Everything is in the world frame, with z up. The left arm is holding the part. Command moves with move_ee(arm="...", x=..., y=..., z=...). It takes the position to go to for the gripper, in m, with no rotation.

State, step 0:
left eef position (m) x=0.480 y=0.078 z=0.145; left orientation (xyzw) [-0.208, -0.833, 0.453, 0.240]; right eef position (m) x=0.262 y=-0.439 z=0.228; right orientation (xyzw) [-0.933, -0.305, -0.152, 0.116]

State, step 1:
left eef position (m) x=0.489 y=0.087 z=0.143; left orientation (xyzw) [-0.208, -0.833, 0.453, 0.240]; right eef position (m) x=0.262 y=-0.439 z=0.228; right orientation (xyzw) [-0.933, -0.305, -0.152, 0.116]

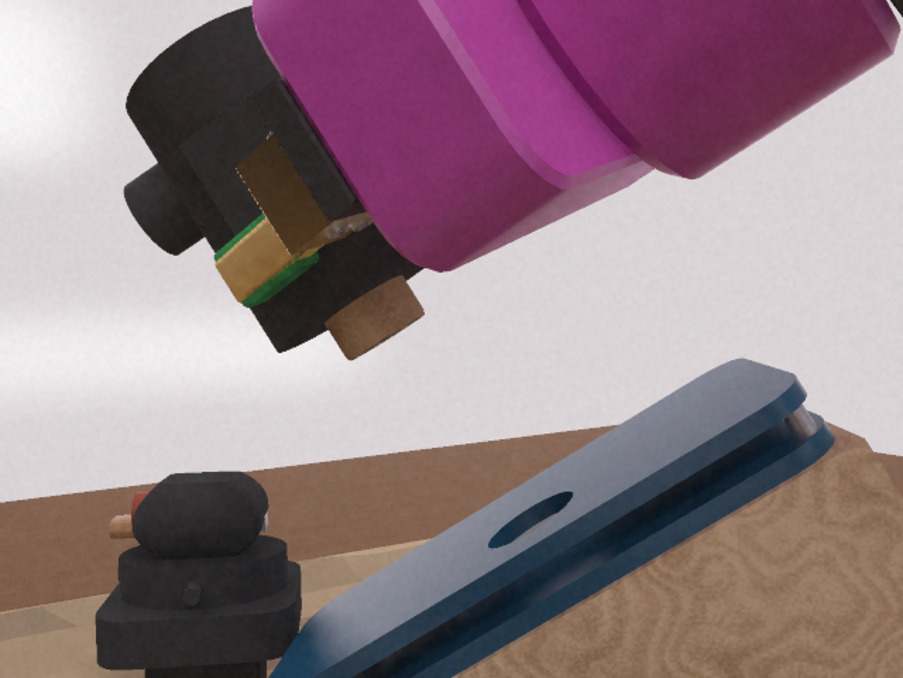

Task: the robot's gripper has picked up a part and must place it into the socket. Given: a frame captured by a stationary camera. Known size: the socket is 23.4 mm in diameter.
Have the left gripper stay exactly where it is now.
move_ee(arm="left", x=0.489, y=0.087, z=0.143)
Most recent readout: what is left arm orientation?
[-0.208, -0.833, 0.453, 0.240]
